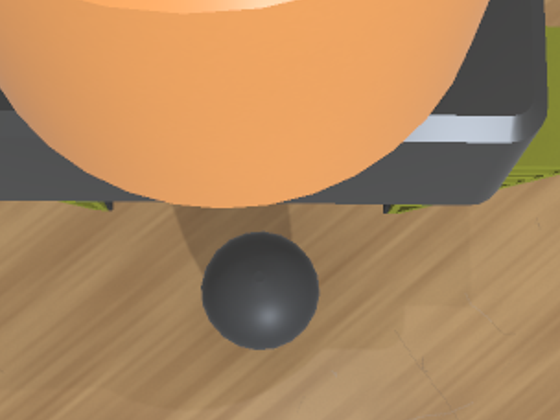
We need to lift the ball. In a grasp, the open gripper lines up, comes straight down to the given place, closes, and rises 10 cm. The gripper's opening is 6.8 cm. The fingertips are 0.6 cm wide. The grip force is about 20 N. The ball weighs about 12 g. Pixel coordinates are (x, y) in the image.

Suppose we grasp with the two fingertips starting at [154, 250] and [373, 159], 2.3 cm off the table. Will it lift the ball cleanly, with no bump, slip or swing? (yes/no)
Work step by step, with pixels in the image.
Way in: clear.
Between the pads: nothing. They close 0.3 cm to the side of it.
Answer: no
